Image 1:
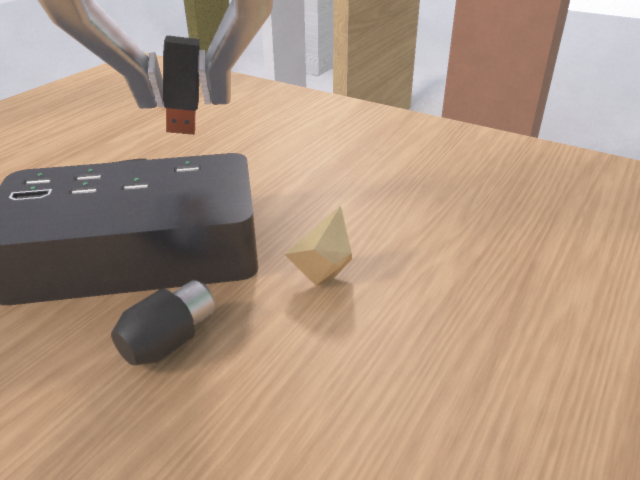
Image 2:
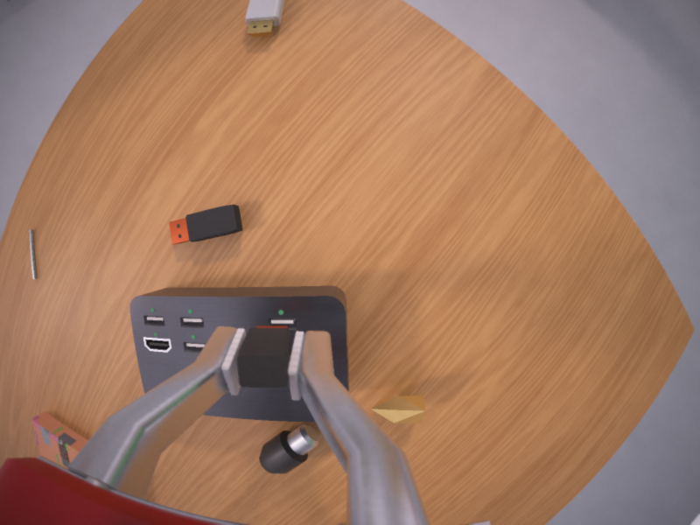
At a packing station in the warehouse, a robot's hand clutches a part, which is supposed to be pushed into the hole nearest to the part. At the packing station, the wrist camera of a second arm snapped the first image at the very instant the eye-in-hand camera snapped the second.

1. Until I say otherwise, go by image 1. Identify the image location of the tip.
(180, 131)
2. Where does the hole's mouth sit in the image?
(187, 168)
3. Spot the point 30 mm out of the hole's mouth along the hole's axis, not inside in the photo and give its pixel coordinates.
(176, 104)
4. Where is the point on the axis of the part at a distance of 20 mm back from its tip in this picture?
(181, 87)
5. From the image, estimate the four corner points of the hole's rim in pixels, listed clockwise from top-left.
(173, 167), (201, 164), (201, 169), (172, 172)
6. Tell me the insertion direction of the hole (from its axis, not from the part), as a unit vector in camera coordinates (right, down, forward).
[0.01, 0.81, 0.58]
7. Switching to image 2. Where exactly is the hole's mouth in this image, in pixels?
(282, 324)
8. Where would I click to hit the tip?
(271, 331)
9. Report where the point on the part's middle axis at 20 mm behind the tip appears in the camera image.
(267, 348)
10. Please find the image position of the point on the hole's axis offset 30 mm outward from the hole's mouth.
(264, 346)
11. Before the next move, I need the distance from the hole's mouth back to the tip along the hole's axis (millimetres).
17.2
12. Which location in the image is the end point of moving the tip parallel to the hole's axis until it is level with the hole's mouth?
(281, 320)
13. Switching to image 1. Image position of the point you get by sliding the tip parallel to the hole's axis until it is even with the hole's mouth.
(186, 166)
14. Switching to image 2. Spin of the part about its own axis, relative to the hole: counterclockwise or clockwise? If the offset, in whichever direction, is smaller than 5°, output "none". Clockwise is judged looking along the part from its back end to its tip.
none
